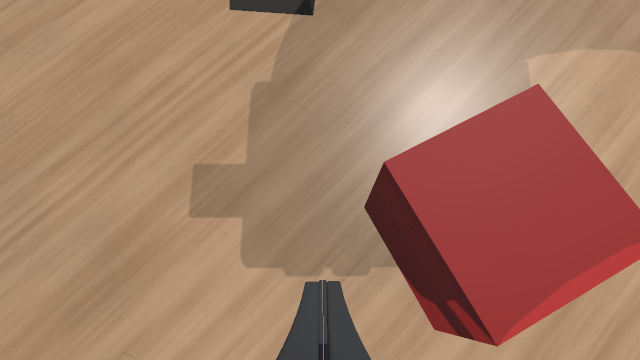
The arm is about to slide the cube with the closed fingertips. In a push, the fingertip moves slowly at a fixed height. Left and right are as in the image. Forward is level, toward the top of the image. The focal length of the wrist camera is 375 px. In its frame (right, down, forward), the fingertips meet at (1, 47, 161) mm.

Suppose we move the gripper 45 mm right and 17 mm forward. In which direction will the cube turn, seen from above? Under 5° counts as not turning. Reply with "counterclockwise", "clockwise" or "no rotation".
no rotation

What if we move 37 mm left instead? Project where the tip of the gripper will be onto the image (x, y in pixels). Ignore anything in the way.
(236, 289)

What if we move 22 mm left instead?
(271, 289)

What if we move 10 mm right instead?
(345, 289)
